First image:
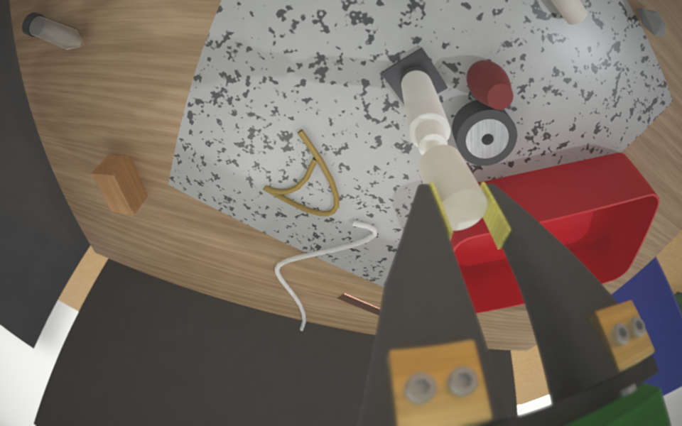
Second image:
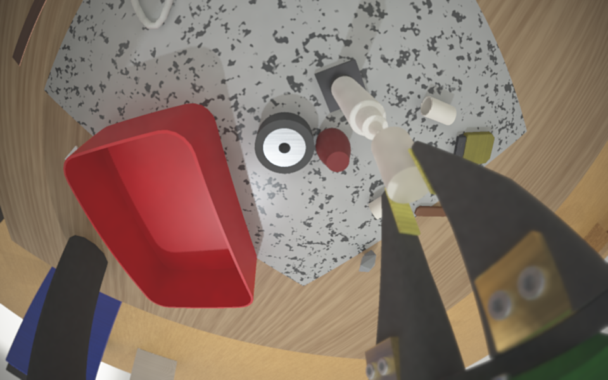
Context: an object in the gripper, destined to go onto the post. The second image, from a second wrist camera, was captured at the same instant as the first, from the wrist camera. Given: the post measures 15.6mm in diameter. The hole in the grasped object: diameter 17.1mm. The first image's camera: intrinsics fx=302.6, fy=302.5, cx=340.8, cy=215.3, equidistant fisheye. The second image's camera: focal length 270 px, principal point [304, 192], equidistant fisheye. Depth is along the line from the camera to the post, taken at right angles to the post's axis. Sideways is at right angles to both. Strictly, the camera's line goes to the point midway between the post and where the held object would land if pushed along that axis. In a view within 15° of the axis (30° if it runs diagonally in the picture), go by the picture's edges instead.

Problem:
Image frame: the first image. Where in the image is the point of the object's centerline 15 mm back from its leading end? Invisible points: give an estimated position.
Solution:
[450, 186]
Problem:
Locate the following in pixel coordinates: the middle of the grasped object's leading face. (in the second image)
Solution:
[390, 143]
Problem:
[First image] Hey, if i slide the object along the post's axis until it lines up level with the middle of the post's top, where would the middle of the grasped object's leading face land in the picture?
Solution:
[437, 152]
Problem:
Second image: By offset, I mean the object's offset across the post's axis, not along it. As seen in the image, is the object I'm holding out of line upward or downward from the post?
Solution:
downward
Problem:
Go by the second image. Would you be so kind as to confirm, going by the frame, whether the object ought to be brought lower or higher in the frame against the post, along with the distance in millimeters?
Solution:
Higher, 1 mm
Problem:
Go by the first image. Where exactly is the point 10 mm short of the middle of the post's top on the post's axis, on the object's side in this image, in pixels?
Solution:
[438, 170]
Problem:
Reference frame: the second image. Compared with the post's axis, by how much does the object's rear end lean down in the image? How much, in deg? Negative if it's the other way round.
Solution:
8
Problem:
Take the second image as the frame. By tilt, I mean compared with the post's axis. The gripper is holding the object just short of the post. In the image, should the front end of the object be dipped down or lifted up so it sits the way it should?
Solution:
down
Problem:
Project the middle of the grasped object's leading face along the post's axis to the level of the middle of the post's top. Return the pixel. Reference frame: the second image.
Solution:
[385, 136]
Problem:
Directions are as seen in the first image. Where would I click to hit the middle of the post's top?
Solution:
[435, 157]
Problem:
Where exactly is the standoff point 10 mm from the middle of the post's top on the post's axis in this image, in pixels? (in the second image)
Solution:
[386, 143]
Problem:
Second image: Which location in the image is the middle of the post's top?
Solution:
[380, 134]
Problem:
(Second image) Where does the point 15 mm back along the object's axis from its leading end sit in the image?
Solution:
[400, 163]
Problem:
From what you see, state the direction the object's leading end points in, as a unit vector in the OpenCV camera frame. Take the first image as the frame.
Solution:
[-0.03, -0.69, 0.72]
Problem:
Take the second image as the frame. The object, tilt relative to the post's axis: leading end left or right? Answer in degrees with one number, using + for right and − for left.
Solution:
1
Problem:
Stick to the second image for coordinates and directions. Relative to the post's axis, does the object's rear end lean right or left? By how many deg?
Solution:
1° left
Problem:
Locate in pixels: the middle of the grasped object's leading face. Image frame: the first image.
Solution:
[439, 164]
